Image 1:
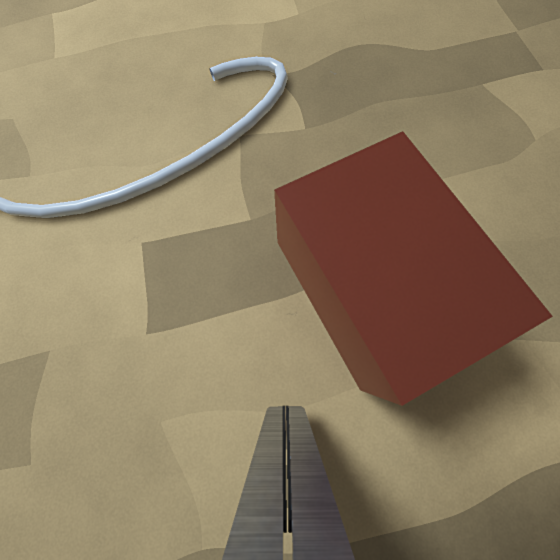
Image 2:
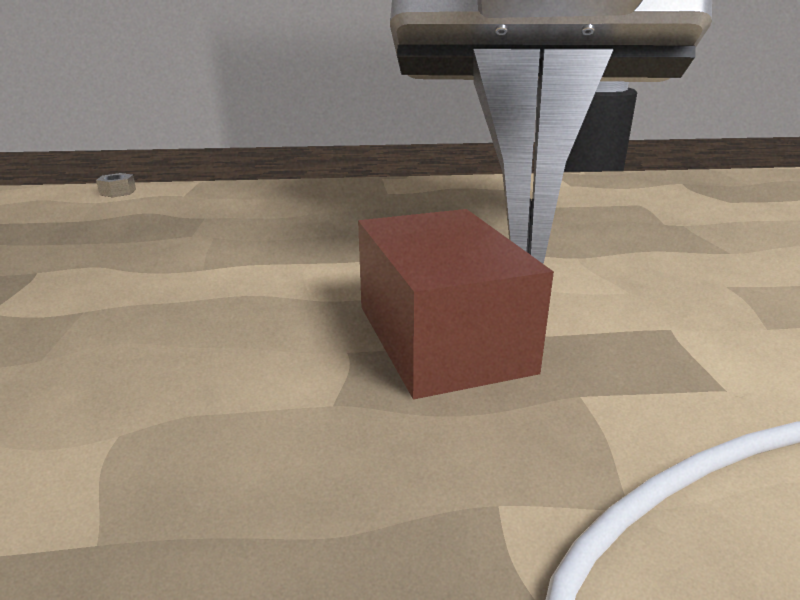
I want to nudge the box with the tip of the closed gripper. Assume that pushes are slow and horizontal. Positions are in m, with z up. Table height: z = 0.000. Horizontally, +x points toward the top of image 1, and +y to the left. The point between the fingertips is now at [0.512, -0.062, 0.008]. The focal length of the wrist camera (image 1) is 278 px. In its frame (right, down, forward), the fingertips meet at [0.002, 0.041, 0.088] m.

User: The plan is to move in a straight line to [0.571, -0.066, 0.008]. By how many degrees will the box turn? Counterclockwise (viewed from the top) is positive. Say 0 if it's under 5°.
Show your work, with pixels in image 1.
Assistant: The push goes from [285, 410] to [297, 238].
In image 1, it goes mostly up.
The center of mass is at [379, 270]. Projected to the push's height, it's at [370, 279].
The push's line passes left of the center of mass.
Pushing up, left of the center of mass, turns it clockwise.
Answer: -18
